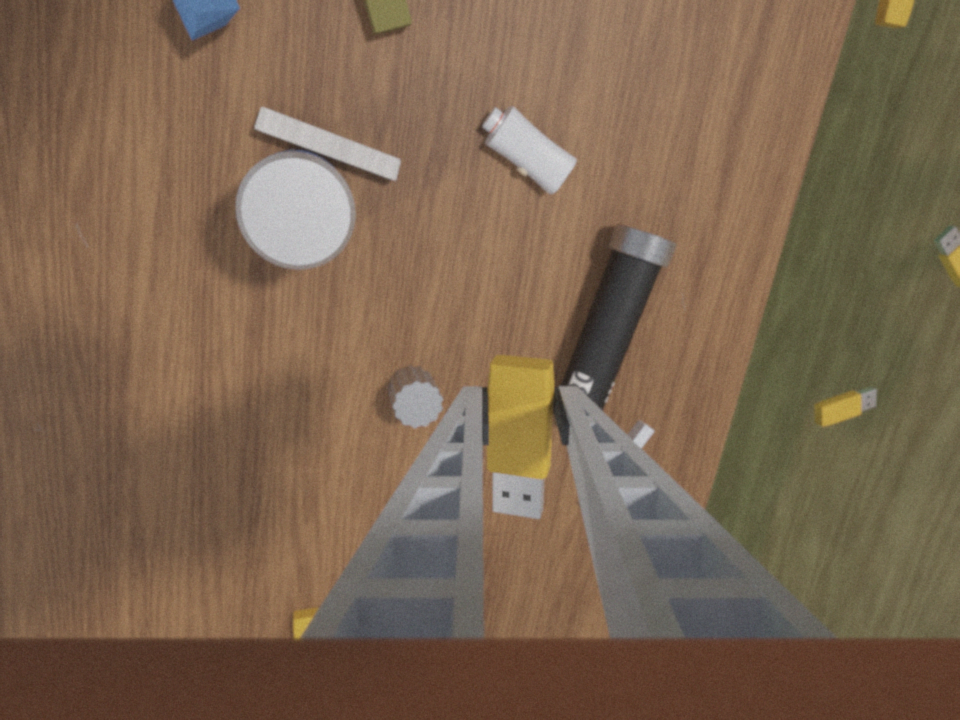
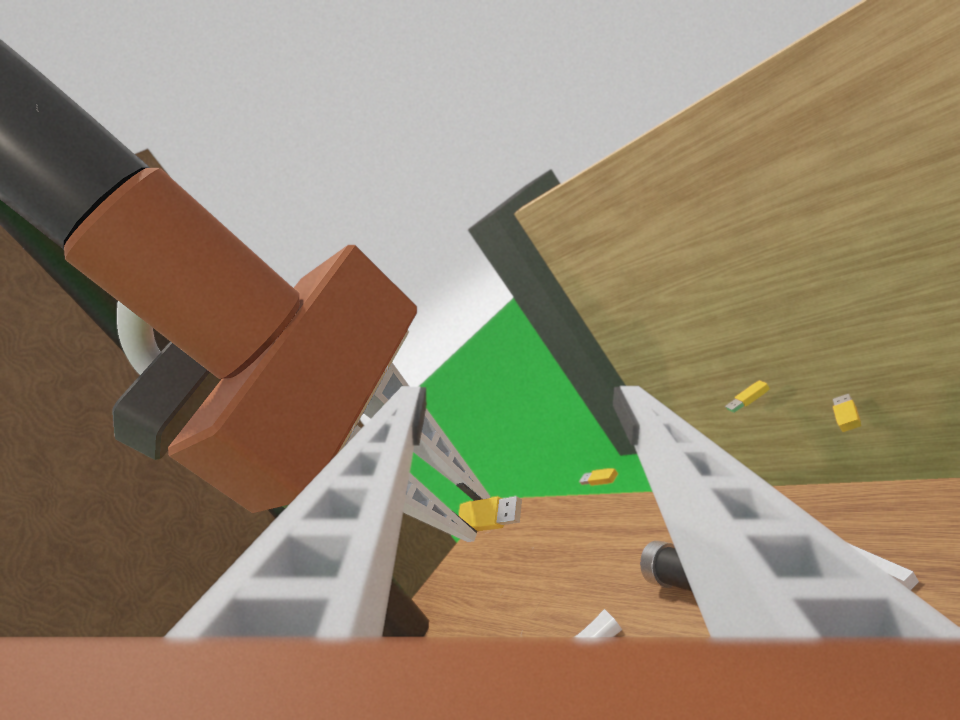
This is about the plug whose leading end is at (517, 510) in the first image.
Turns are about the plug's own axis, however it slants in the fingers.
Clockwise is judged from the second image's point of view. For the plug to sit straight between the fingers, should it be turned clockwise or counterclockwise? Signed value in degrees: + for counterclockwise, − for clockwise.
-15
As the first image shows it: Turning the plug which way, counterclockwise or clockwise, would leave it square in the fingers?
Counterclockwise
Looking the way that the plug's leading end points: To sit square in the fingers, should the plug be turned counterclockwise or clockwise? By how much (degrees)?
Counterclockwise, 15 deg
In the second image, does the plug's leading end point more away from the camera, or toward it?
Toward
